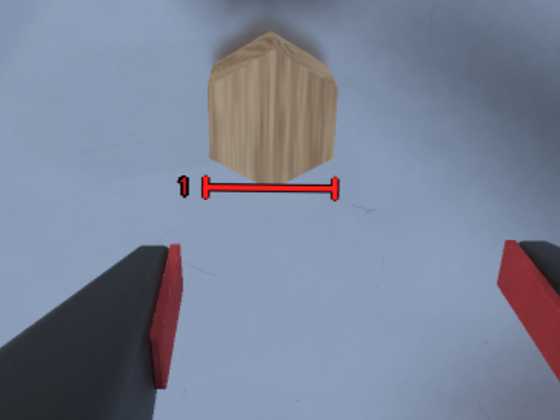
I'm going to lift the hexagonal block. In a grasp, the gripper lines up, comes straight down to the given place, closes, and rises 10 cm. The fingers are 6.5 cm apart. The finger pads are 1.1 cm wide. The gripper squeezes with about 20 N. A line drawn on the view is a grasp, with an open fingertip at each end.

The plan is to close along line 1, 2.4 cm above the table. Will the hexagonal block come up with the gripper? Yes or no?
No
